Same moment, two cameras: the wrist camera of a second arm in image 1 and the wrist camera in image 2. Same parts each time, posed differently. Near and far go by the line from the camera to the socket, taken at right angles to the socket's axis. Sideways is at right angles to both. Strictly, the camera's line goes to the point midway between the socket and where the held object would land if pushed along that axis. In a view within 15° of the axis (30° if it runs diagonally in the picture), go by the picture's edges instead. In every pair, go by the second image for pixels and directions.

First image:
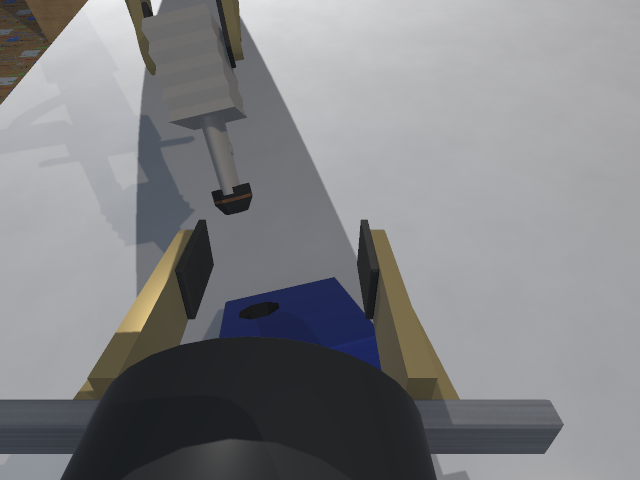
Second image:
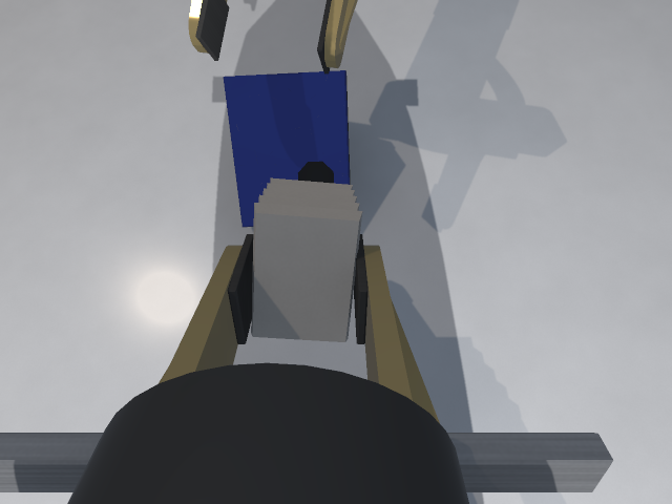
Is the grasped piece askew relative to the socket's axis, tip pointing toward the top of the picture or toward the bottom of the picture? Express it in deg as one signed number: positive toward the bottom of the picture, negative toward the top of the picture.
0
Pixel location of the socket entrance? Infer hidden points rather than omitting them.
(316, 179)

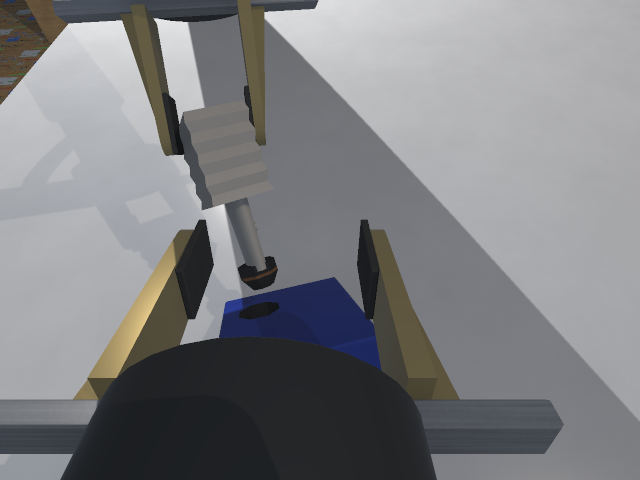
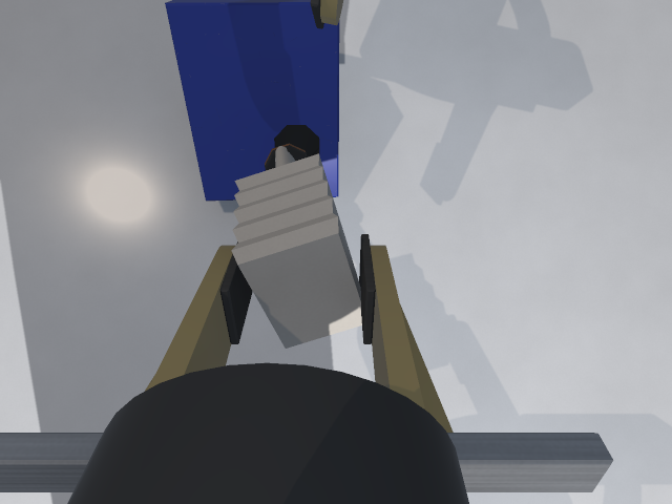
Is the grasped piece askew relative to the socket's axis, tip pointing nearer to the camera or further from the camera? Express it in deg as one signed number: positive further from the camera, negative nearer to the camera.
-2
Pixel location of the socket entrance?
(297, 147)

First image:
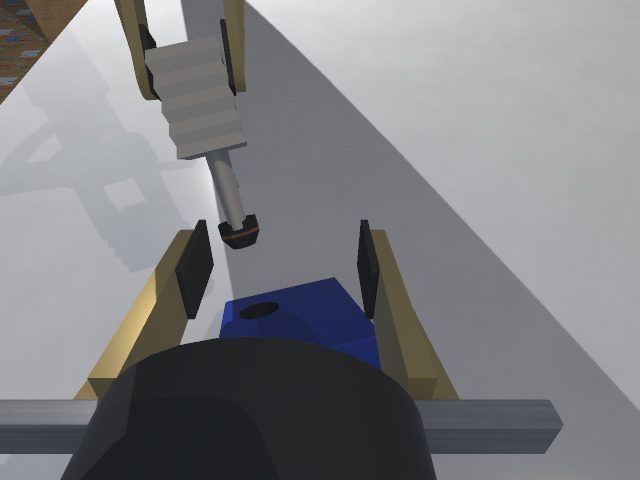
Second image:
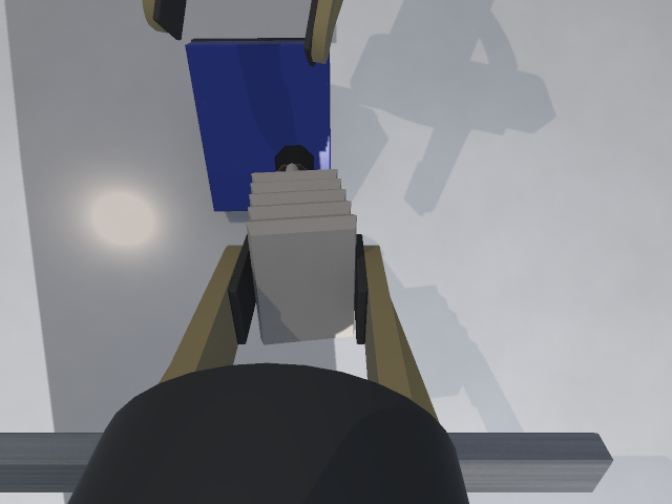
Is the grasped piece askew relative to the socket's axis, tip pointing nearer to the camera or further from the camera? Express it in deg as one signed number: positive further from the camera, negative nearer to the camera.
2
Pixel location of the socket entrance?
(294, 164)

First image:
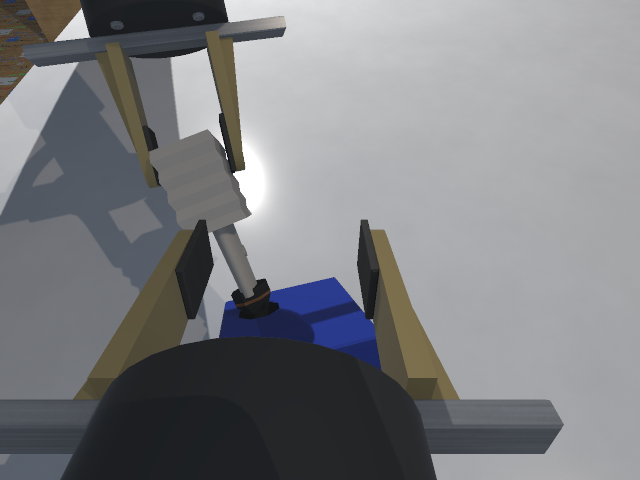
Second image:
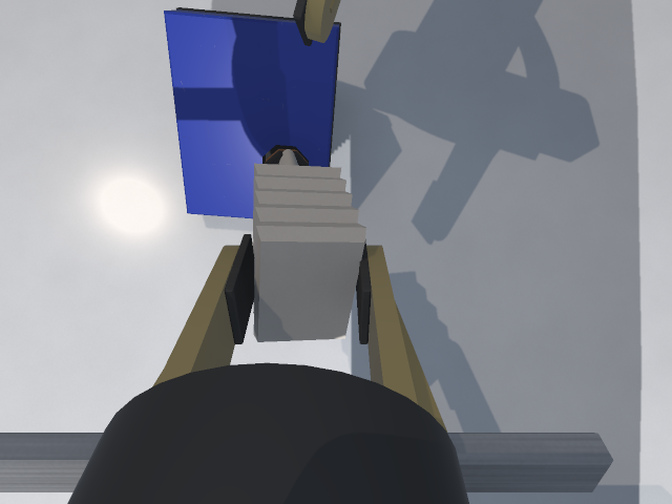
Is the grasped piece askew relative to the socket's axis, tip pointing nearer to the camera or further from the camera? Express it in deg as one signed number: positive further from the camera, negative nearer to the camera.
-2
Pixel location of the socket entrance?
(285, 168)
